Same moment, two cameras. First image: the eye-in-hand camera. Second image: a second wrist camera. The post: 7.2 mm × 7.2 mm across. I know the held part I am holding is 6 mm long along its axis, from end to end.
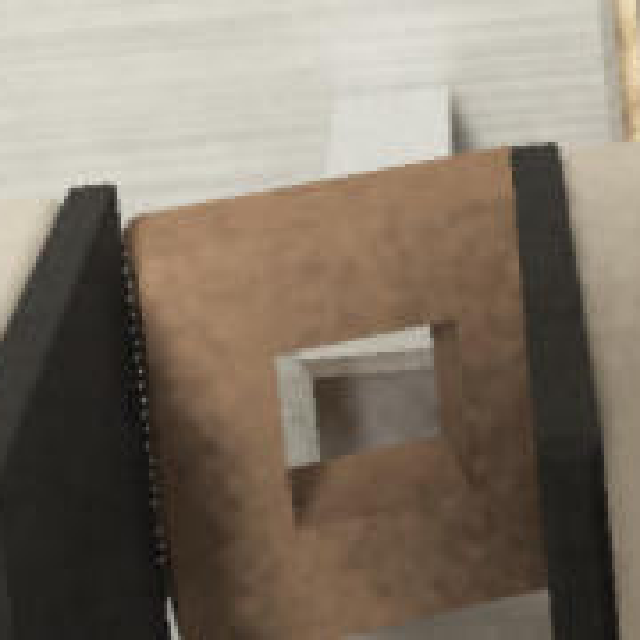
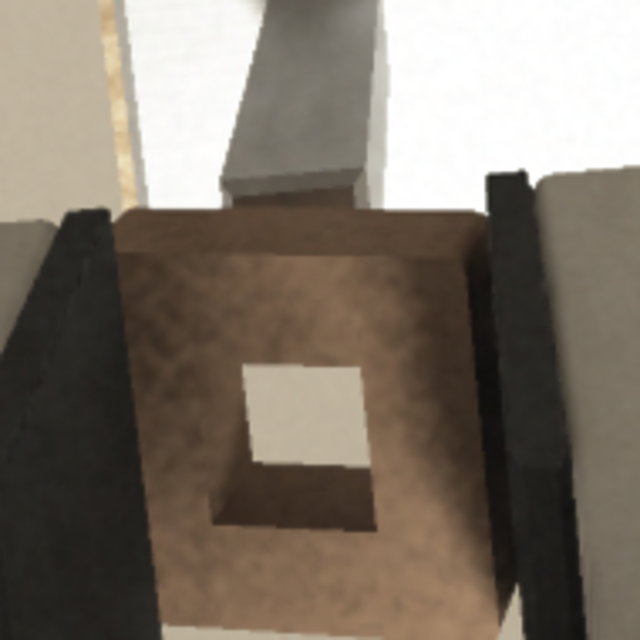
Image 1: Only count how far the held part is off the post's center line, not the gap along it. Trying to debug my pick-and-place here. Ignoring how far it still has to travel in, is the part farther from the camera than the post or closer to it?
Closer
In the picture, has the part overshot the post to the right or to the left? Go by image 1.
It has overshot to the left.
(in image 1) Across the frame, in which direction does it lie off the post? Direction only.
left
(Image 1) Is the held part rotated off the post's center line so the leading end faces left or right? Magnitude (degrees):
Left, 15°
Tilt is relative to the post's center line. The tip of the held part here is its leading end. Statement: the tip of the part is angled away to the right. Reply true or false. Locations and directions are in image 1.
false
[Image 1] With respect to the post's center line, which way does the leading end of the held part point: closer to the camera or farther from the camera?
Farther
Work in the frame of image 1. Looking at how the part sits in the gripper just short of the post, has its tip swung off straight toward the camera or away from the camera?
Its tip has swung 3° away from the camera.
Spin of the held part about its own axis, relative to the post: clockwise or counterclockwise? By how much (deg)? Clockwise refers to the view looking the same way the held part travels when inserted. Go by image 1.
0°
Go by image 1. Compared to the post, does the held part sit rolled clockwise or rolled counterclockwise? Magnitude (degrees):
0°
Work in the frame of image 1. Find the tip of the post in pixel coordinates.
(380, 431)
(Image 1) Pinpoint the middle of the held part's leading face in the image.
(347, 371)
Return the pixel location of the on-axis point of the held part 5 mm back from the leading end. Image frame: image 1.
(373, 419)
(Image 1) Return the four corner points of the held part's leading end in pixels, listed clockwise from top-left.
(120, 215), (524, 139), (559, 515), (167, 607)
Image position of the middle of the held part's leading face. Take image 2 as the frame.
(322, 388)
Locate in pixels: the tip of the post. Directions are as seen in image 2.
(299, 249)
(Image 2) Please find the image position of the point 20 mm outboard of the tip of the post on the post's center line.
(269, 448)
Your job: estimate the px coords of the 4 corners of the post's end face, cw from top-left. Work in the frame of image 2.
(232, 196), (353, 185), (365, 300), (245, 311)
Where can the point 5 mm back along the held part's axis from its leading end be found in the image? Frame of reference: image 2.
(288, 440)
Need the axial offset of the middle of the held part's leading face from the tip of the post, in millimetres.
4.3 mm
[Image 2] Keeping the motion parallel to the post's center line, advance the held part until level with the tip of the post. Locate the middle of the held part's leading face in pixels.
(326, 347)
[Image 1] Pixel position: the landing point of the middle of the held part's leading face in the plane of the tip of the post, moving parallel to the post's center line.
(351, 328)
